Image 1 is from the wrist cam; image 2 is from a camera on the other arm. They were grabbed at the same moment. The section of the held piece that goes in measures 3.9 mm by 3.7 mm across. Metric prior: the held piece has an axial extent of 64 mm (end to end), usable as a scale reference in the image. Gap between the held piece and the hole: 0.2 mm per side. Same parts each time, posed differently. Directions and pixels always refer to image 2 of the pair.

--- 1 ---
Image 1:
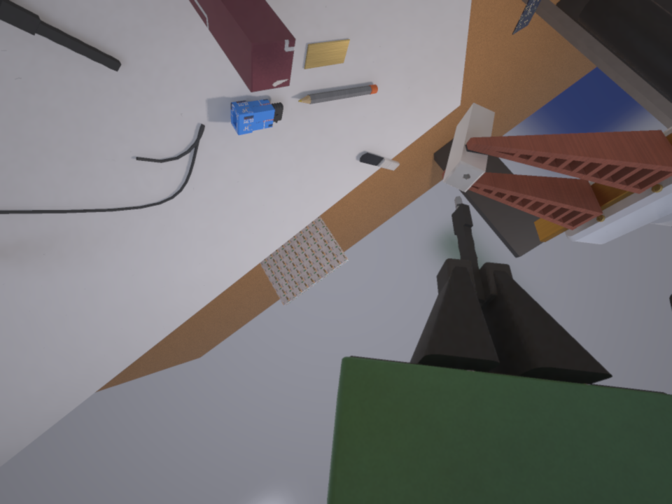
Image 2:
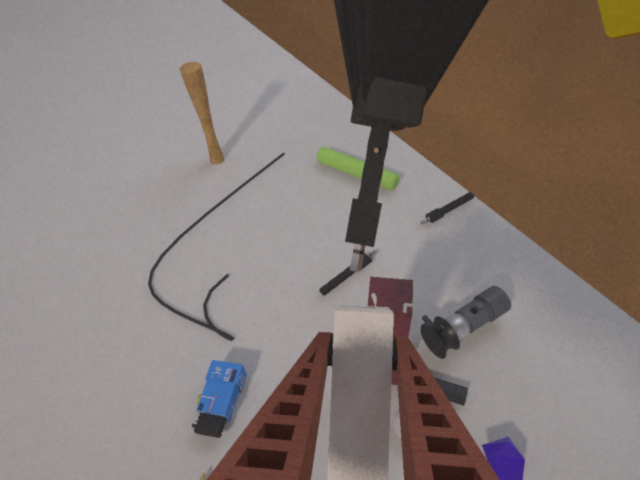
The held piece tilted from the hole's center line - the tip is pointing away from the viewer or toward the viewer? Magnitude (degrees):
12 degrees away

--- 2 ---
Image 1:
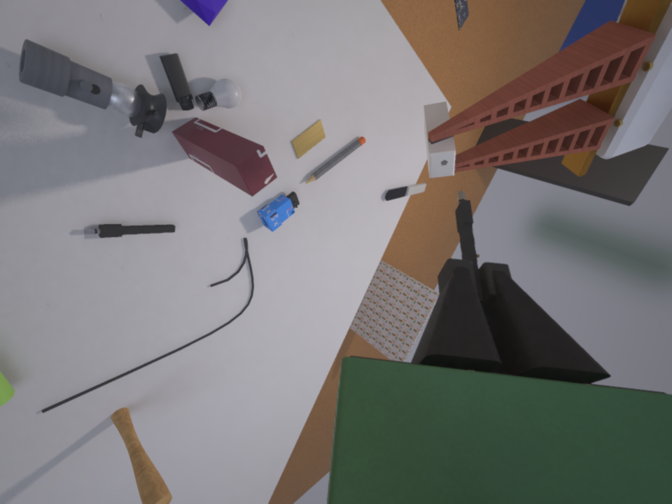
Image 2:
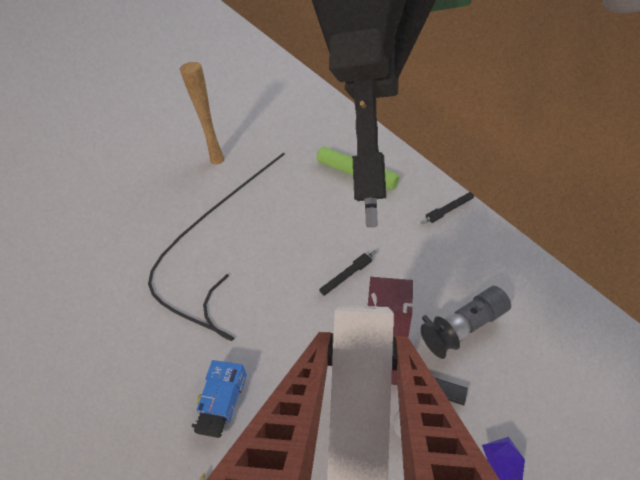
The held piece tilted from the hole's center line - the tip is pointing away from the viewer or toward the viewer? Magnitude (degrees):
1 degree toward
